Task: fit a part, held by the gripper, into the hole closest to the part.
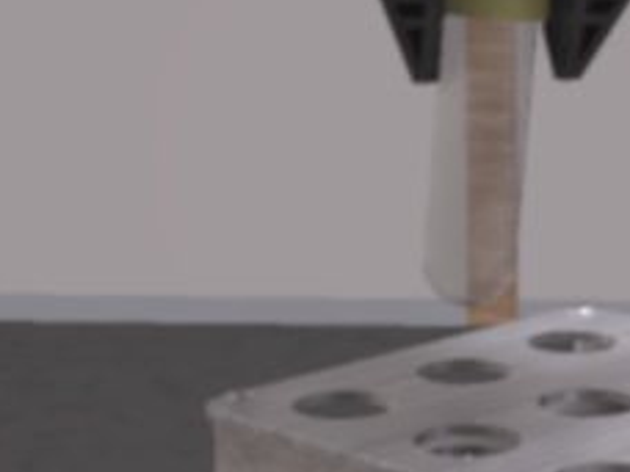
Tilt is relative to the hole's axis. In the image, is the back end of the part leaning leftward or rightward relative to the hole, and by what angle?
Rightward, 5°
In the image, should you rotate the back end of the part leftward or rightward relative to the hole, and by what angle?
Leftward, 5°
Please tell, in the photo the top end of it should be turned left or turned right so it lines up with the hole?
left
